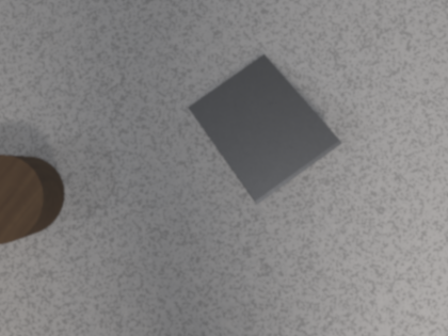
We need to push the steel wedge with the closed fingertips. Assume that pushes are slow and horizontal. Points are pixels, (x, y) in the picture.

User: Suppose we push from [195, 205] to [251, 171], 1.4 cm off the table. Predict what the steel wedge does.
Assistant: It slides, and turns counterclockwise by about 5° (seen from above).
